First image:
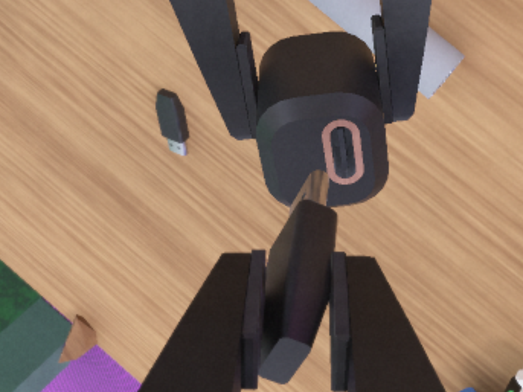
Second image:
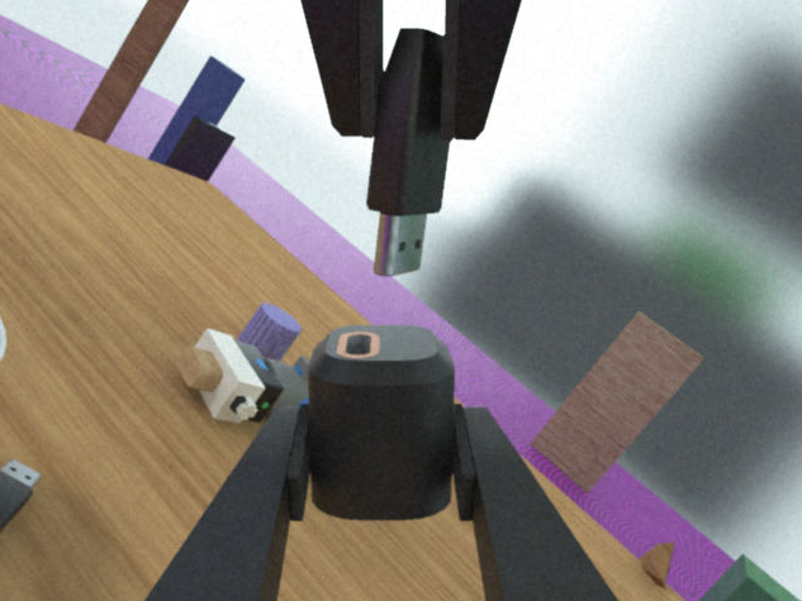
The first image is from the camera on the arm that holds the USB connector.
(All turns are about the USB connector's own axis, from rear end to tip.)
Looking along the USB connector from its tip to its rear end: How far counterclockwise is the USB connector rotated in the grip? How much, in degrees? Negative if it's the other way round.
+23

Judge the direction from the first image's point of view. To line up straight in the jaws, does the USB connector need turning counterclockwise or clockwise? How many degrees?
23° counterclockwise
